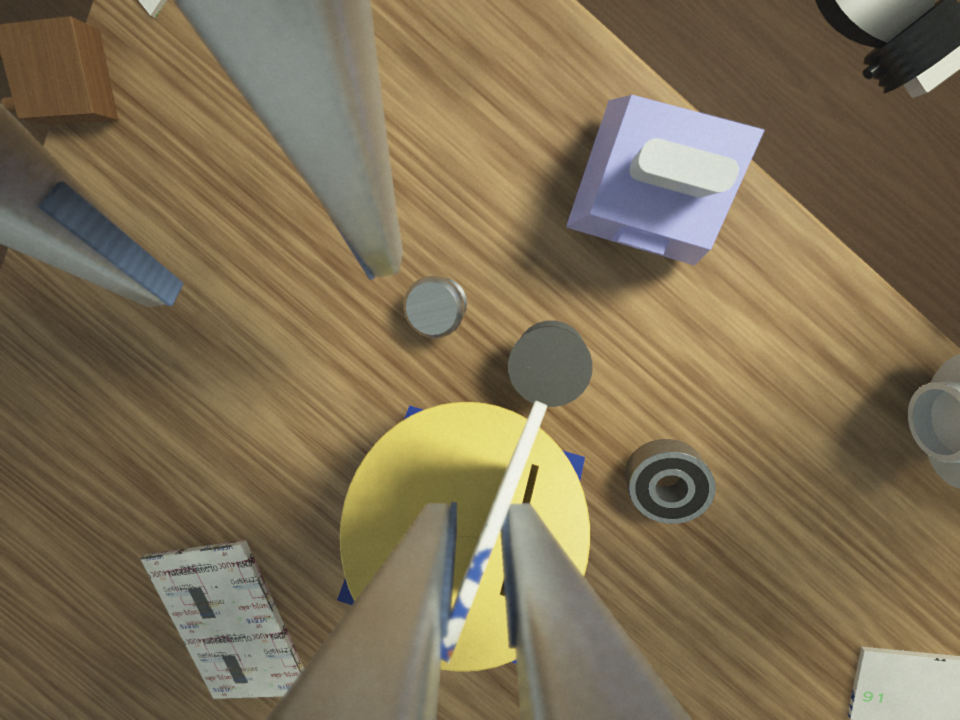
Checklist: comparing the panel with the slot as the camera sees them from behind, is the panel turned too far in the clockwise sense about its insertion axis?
Yes
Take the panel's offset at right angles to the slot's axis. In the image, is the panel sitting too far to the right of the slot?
No
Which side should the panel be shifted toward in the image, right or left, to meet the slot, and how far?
Right, 12.6 mm
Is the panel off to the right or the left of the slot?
It's off to the left.
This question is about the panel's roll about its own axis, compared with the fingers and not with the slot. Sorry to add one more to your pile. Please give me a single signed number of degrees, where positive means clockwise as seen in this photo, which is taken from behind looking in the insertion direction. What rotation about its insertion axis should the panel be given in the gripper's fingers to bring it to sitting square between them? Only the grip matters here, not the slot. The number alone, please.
-23
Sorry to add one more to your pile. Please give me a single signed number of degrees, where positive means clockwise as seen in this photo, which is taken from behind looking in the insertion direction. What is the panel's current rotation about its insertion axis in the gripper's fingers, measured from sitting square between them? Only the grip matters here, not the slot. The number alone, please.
23
